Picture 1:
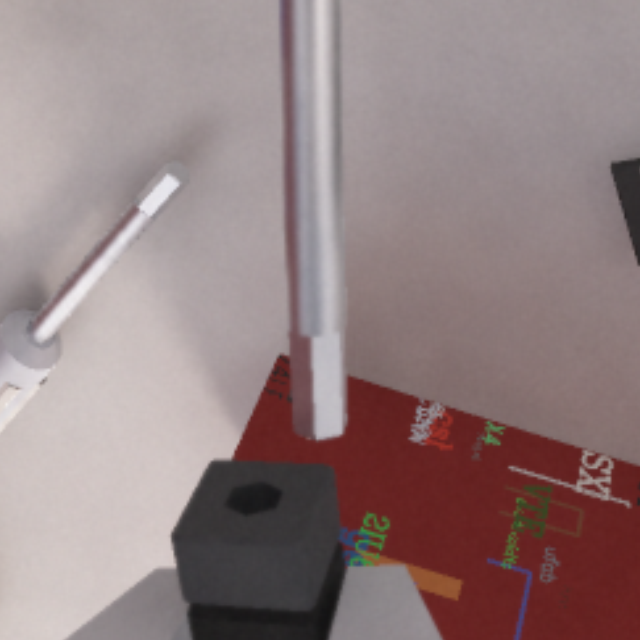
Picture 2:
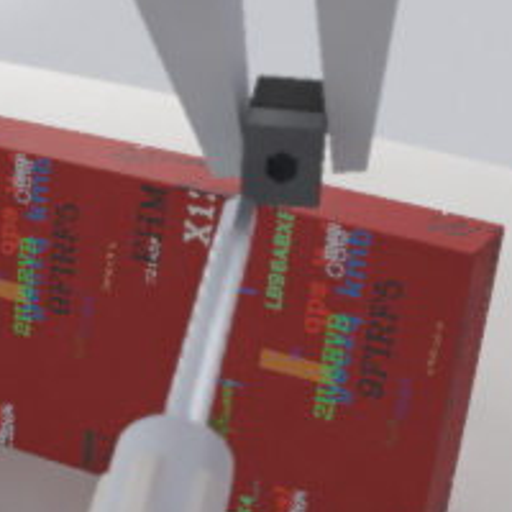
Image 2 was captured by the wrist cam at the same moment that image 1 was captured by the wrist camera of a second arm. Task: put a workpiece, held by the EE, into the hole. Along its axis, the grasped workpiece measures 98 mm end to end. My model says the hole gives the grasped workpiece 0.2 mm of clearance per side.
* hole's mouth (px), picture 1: [253, 498]
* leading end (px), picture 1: [320, 430]
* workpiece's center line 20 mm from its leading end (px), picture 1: [313, 214]
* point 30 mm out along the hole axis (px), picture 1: [212, 177]
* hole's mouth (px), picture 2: [281, 167]
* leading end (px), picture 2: [241, 208]
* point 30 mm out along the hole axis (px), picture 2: [264, 261]
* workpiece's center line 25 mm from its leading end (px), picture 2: [215, 304]
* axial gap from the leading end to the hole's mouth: 4 mm
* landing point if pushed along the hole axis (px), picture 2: [244, 196]
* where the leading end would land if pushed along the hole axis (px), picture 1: [324, 469]

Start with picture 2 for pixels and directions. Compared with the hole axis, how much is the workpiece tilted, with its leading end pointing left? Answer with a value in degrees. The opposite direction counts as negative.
-1

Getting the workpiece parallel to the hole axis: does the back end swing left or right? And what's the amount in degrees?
1° right

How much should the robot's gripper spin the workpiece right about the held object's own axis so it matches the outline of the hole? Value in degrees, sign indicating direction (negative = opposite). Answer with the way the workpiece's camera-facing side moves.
3

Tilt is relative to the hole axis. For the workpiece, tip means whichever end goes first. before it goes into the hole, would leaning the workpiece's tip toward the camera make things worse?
yes

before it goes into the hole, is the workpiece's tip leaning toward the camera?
yes

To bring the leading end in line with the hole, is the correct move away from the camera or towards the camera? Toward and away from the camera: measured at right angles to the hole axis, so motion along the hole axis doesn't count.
towards

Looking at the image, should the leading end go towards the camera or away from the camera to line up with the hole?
towards

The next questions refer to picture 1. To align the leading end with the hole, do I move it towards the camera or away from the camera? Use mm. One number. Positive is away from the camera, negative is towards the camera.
-3

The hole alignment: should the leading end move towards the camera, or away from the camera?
towards
